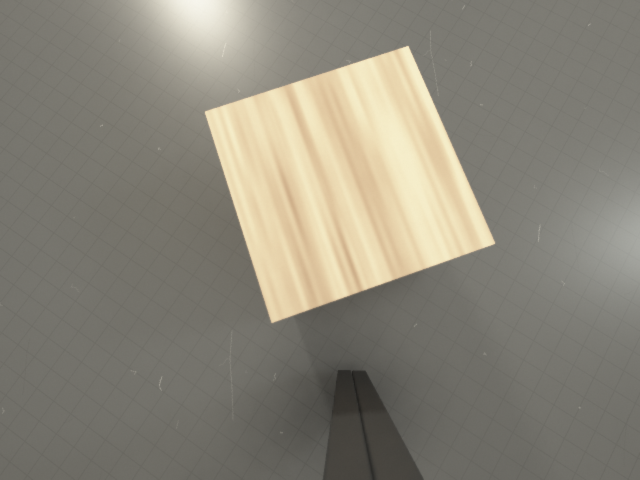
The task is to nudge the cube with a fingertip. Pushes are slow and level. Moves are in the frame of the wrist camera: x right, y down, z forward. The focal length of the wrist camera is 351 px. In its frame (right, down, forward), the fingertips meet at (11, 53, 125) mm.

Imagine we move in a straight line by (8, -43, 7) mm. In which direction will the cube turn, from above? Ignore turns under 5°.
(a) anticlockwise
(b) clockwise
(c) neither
a
